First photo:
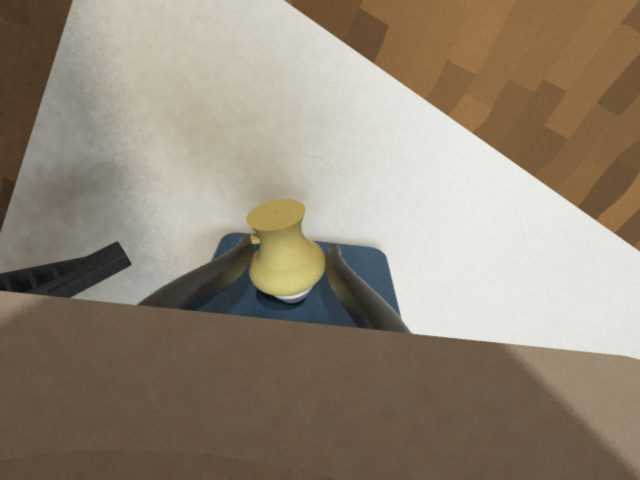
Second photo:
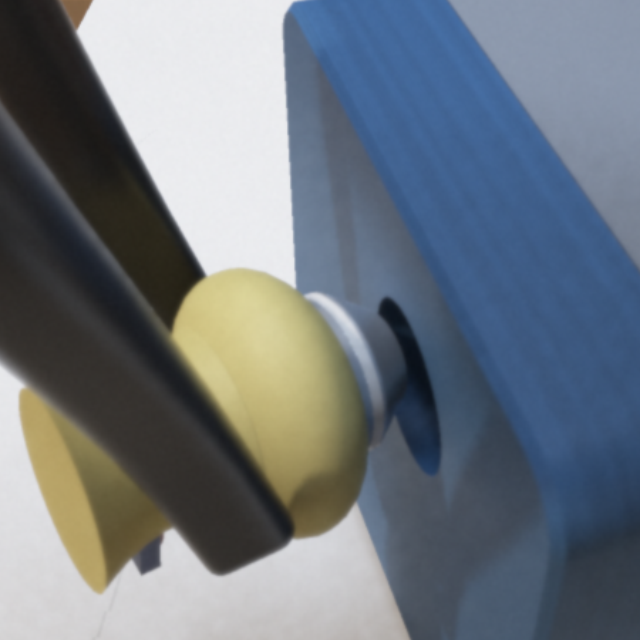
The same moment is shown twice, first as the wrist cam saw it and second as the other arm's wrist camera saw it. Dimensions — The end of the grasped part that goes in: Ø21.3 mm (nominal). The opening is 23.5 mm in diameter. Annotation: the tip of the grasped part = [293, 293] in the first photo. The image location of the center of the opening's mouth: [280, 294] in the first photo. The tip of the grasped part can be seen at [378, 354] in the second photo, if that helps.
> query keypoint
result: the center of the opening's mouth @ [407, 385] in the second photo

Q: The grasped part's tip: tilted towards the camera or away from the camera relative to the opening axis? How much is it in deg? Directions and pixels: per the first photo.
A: Away, 6°
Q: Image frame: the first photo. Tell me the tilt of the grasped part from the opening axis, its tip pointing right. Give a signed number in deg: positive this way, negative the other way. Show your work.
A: Tip at [293, 293]
30 mm back along its center line: [281, 240]
If it were straight, that would be at [299, 237]
The difference has a component of 17.4 px left
At about 2.32 px/mm, that's 17.4 / 2.32 = 7.5 mm
Its back end leans asin(7.5 / 30) = 14° that way, so its tip points right
So: 14
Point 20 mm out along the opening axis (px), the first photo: [284, 258]
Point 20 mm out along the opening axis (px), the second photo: [255, 427]
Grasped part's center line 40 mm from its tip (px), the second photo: [89, 477]
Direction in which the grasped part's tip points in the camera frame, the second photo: [0.82, -0.29, 0.48]
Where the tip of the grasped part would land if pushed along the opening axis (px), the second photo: [392, 351]
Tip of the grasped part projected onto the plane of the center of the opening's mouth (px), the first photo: [293, 296]
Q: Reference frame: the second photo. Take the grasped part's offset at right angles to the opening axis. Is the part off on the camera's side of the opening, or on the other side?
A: the other side
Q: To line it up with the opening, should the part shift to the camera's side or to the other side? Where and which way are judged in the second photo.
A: the camera's side
